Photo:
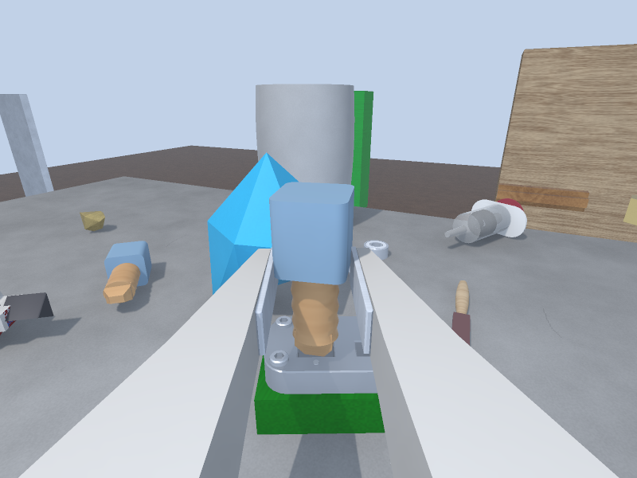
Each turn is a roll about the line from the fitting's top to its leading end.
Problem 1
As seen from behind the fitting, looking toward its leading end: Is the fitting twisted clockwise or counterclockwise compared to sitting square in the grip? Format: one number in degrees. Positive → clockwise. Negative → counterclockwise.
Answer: +11.9
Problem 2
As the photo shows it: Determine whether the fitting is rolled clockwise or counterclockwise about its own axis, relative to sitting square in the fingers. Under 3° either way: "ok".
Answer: clockwise
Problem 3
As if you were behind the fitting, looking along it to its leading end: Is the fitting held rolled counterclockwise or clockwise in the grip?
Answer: clockwise
